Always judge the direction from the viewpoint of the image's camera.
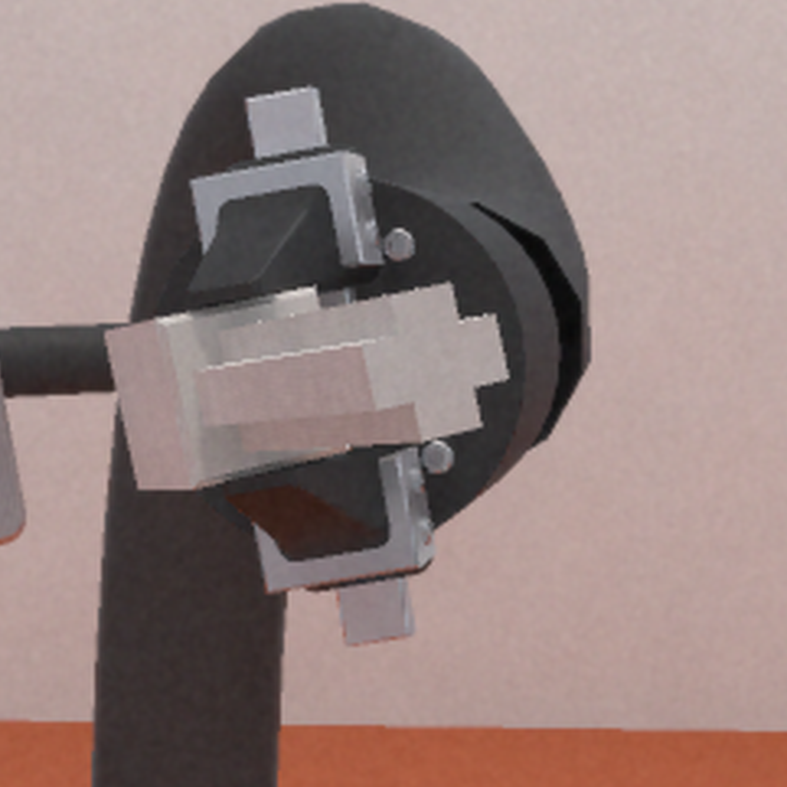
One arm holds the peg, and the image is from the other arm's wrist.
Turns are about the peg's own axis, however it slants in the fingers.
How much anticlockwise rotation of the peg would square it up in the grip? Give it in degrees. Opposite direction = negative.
-2
